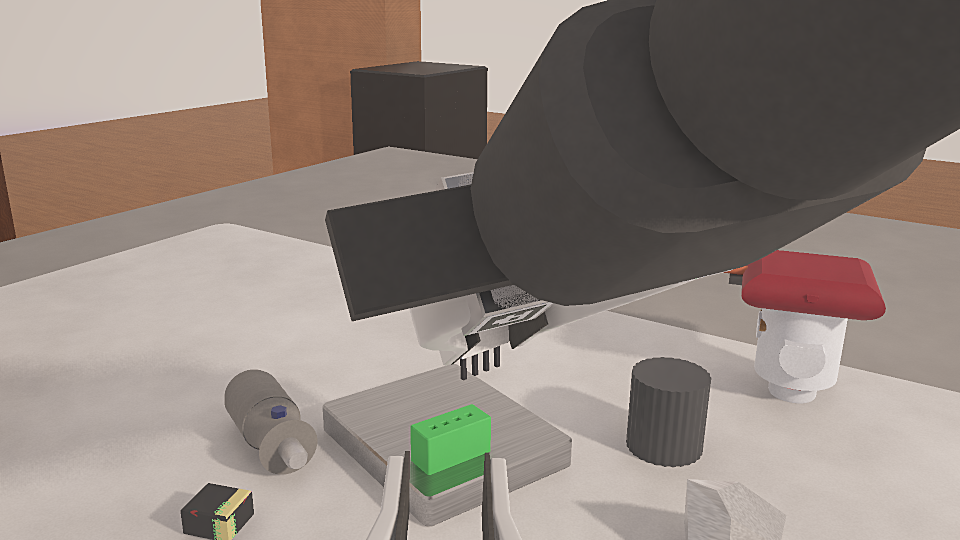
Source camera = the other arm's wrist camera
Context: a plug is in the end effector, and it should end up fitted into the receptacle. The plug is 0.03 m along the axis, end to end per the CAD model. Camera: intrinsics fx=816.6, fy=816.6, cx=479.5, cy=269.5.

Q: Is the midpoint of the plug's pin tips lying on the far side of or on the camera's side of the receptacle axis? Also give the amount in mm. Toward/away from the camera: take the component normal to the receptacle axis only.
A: 5 mm to the camera's side
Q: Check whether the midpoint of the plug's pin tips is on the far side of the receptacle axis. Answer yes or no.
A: No
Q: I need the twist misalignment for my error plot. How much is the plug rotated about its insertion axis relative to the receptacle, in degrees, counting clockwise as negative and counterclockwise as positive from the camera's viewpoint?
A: 6°
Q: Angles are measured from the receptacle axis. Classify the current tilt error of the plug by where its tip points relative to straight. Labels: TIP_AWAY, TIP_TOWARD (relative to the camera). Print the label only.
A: TIP_TOWARD
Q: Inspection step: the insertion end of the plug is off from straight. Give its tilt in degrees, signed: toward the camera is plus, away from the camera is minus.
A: 3°
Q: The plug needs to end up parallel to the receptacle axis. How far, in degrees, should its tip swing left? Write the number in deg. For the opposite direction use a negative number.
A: 2
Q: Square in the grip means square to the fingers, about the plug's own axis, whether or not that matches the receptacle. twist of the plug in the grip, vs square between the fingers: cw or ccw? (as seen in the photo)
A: ccw
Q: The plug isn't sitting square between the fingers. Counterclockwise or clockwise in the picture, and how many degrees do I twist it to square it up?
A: Clockwise, 20°
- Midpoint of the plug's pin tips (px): [480, 372]
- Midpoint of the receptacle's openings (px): [451, 420]
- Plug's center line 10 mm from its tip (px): [480, 345]
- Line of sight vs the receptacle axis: 60°
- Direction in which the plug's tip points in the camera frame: [0.02, 0.96, 0.29]
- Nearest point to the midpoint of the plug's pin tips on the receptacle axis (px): [451, 366]
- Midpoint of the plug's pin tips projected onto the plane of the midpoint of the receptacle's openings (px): [480, 427]
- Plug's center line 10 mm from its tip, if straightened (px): [481, 346]
